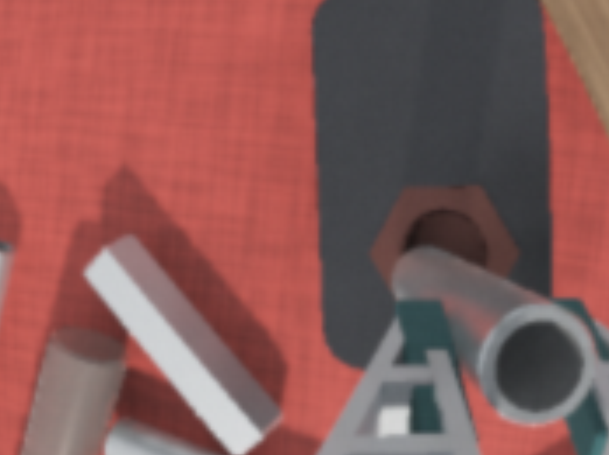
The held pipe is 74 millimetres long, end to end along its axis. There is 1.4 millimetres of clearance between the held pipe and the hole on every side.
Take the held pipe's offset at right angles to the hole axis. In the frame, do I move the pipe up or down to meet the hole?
up

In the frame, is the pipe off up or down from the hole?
down

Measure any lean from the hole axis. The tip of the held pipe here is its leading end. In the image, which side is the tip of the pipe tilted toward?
Left

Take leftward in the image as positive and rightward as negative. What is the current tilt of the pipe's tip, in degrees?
16.3°
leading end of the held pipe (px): (425, 280)
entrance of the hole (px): (443, 253)
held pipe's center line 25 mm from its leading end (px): (450, 298)
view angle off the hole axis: 7.5 deg

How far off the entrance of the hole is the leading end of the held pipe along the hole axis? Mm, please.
Unclear when looking along the axis: about 0 to 14 mm. A look from the side would settle it.
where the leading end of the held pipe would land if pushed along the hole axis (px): (427, 278)
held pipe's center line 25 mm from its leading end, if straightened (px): (407, 298)
